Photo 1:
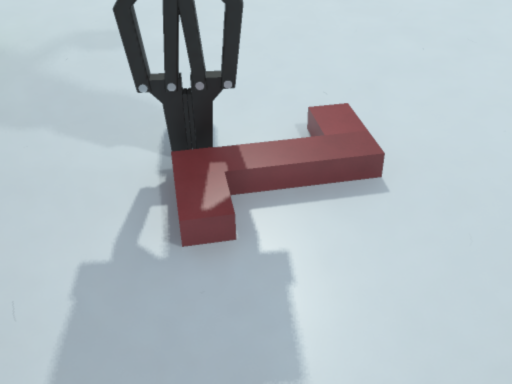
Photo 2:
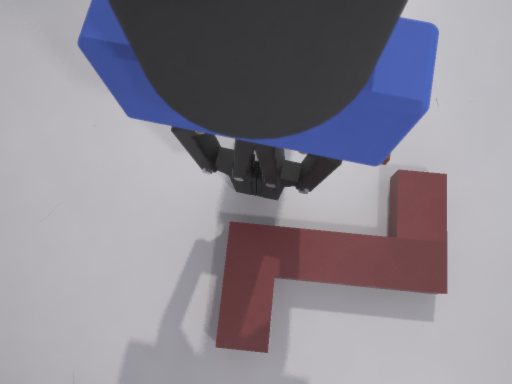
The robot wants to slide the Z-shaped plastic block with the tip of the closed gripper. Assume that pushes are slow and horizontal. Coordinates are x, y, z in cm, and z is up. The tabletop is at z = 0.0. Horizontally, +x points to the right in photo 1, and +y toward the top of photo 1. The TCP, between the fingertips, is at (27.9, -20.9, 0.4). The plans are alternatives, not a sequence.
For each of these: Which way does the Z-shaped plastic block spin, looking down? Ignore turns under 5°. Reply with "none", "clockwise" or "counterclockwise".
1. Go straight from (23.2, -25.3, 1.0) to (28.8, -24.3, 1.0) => none
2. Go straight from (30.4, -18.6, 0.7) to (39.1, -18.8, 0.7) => clockwise
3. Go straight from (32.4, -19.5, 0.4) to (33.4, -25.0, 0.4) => clockwise
